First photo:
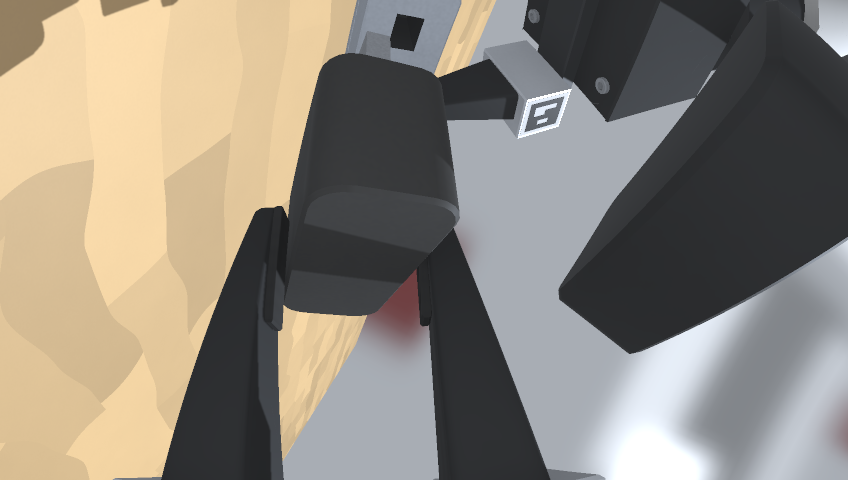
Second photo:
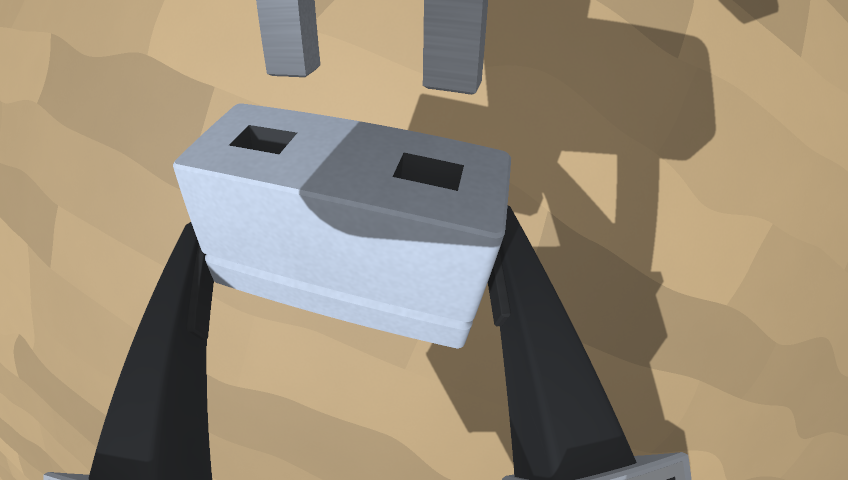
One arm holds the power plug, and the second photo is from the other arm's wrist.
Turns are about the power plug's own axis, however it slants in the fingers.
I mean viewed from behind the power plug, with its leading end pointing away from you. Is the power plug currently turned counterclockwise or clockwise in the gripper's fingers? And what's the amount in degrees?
19° clockwise
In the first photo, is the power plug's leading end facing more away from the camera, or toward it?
away
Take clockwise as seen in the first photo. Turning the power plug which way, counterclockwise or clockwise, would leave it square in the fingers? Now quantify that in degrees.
19° counterclockwise
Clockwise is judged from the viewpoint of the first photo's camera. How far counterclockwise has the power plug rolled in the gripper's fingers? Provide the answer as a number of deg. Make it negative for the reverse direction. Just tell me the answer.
-19
